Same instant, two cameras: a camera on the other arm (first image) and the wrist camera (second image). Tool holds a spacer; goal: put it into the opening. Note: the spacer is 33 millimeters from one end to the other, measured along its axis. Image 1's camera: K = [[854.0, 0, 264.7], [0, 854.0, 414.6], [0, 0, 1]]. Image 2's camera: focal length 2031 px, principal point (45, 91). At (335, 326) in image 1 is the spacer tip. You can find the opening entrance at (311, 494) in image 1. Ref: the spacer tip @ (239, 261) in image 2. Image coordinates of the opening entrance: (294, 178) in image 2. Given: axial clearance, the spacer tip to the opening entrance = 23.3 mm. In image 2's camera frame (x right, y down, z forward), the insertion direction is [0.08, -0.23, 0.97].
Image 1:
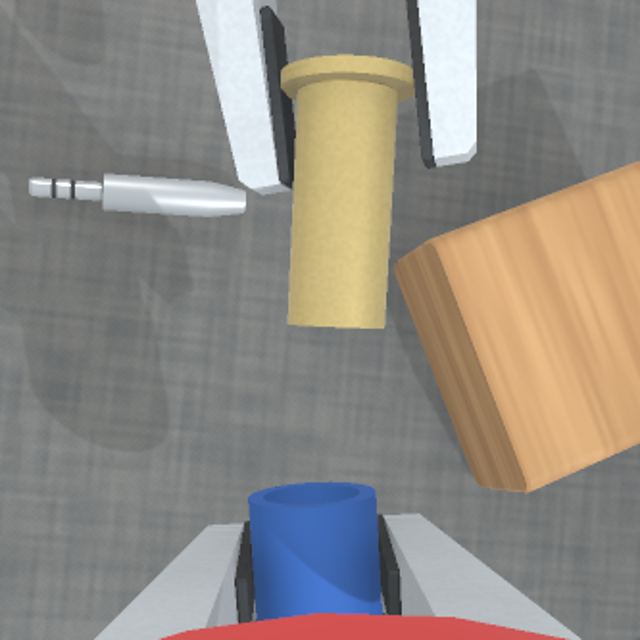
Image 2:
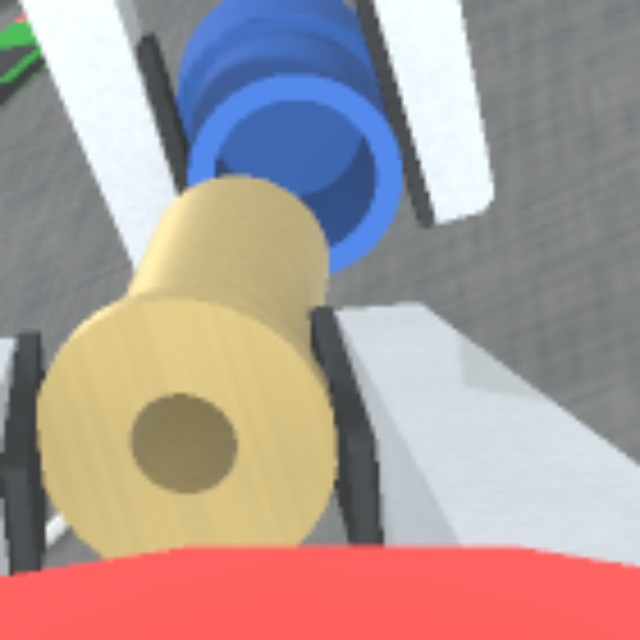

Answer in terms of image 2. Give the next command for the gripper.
Swing the spacer's rear end 6° right, pivoting on its leading end. Shift the spacer 4.9 mm right and 0.5 mm to the far side. Then guide it straight in.
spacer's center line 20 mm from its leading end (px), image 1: (343, 176)
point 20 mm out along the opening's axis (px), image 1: (302, 352)
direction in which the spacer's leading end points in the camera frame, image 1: [-0.04, 0.99, 0.12]
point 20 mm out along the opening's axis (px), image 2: (304, 250)
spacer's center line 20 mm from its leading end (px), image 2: (208, 362)
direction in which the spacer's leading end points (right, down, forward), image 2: [0.19, -0.24, 0.95]
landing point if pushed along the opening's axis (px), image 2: (236, 176)
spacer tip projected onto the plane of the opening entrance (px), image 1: (345, 494)
